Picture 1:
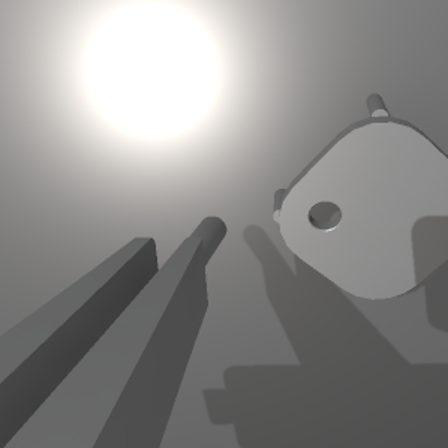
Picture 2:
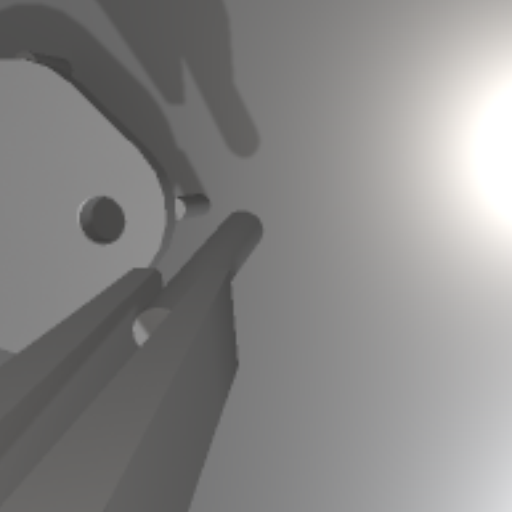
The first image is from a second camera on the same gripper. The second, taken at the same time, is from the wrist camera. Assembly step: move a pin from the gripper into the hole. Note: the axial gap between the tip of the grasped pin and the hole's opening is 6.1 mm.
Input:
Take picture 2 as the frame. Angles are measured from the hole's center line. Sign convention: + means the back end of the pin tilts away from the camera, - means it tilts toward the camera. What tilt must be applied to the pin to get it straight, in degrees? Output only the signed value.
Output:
+3
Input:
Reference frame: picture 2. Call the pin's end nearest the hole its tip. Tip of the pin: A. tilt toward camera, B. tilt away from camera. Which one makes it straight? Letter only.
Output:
A
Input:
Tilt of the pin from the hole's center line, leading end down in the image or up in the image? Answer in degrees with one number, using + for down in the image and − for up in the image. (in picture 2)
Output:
-13
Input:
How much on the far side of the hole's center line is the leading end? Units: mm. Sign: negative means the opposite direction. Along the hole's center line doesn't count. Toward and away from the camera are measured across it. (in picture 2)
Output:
-31.7
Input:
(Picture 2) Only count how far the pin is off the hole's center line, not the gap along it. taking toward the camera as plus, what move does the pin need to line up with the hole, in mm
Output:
-31.7 mm
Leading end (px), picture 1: [213, 228]
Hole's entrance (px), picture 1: [325, 216]
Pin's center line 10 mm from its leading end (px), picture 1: [204, 240]
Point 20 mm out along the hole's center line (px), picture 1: [328, 252]
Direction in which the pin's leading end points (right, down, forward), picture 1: [-0.01, -0.34, 0.94]
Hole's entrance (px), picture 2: [101, 219]
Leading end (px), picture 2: [243, 229]
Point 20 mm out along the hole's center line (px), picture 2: [45, 228]
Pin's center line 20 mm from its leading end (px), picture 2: [216, 263]
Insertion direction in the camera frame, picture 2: [0.09, -0.14, 0.99]
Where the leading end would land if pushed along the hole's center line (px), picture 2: [253, 226]
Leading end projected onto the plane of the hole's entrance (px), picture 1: [215, 218]
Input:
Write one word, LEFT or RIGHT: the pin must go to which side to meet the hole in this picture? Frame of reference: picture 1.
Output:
RIGHT
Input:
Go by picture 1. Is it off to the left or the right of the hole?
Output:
left
